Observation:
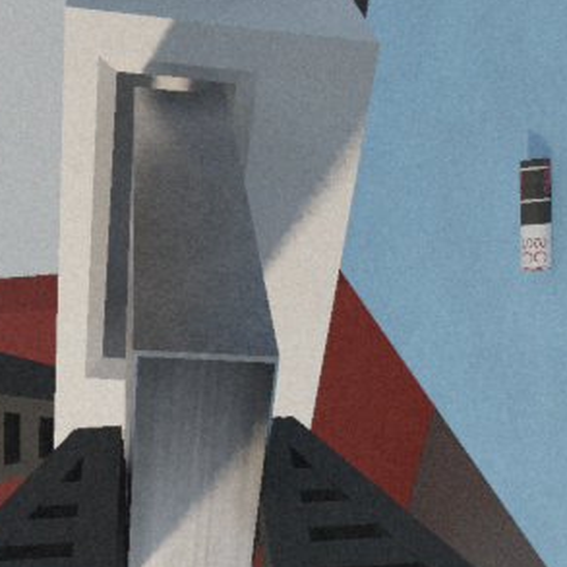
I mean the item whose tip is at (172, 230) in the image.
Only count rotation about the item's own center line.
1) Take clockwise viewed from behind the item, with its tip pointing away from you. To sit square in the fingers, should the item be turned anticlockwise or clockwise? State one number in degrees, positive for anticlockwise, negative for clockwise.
+6
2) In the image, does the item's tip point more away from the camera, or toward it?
away
